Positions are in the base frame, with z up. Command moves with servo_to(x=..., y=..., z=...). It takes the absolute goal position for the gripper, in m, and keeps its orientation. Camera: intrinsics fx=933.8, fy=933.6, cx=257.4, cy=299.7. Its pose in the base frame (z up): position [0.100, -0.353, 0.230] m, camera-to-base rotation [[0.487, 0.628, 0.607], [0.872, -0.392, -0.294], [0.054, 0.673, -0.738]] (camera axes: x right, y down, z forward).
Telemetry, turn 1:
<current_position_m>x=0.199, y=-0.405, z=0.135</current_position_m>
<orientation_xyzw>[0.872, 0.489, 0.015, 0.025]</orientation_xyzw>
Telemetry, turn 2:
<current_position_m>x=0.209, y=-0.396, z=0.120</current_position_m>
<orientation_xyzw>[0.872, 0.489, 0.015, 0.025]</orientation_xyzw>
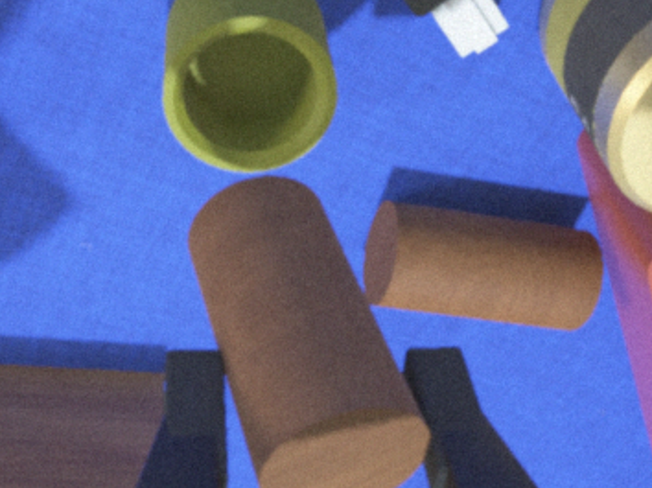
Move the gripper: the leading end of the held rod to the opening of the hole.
servo_to(x=0.199, y=-0.390, z=0.091)

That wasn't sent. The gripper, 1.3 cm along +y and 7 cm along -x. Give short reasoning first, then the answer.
Now at x=0.209, y=-0.396, z=0.120
Move by x=-0.070, y=0.013, z=0.000
x: 0.209 - 0.070 = 0.139
y: -0.396 + 0.013 = -0.383
z: 0.120 + 0.000 = 0.120
Final answer: servo_to(x=0.139, y=-0.383, z=0.120)
